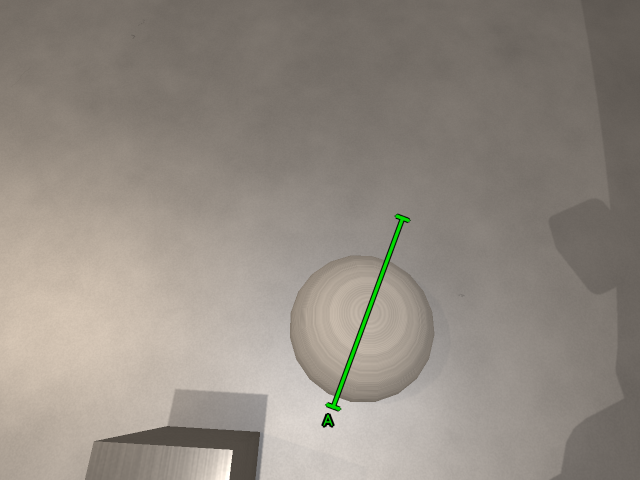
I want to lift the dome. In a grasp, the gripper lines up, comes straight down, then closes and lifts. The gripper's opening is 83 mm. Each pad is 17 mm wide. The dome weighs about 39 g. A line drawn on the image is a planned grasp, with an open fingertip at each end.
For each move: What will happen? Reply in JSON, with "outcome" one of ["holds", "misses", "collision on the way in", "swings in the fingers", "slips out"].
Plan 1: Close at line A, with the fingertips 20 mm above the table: {"outcome": "slips out"}
